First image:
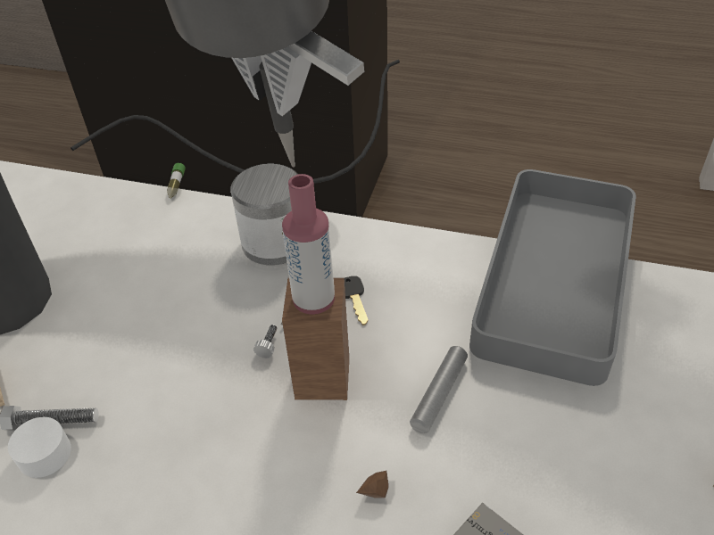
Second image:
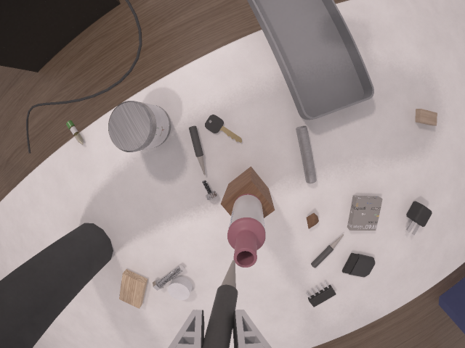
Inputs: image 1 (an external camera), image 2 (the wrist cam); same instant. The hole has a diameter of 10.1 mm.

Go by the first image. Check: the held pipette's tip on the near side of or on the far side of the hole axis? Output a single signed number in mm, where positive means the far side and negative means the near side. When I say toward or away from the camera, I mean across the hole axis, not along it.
6
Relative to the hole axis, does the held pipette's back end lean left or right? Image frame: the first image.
left
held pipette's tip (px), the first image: (293, 166)
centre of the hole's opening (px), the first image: (300, 181)
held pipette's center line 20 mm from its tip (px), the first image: (286, 136)
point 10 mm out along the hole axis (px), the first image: (299, 166)
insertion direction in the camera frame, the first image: [0.04, 0.71, 0.70]
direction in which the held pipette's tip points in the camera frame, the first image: [0.13, 0.68, 0.72]
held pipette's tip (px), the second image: (233, 261)
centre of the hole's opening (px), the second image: (245, 258)
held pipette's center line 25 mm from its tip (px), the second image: (227, 291)
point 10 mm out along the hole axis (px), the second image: (244, 267)
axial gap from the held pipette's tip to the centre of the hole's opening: 6 mm
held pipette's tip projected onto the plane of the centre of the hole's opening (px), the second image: (234, 255)
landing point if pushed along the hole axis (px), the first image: (294, 175)
